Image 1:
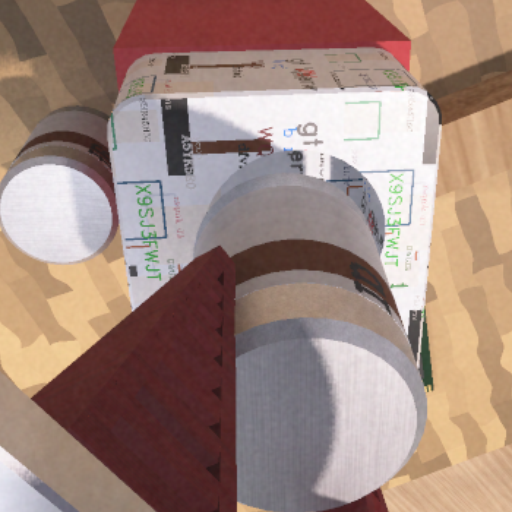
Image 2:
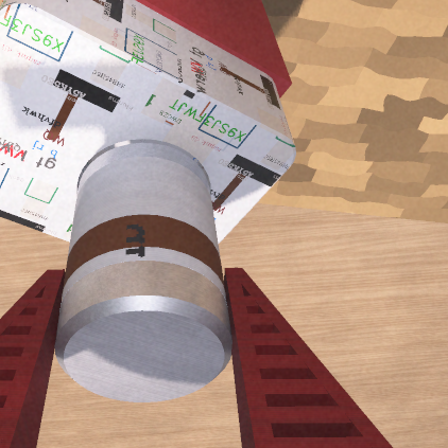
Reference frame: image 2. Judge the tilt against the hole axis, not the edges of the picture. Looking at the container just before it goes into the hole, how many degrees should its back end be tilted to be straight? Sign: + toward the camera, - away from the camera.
-2°
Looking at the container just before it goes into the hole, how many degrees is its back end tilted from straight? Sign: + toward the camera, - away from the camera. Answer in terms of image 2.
+2°
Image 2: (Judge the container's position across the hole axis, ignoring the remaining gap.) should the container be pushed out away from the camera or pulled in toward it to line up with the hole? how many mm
pushed out away from the camera, 3.2 mm
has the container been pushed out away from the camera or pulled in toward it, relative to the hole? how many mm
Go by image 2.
pulled in toward the camera, 3.2 mm
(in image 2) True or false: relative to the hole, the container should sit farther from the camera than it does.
True
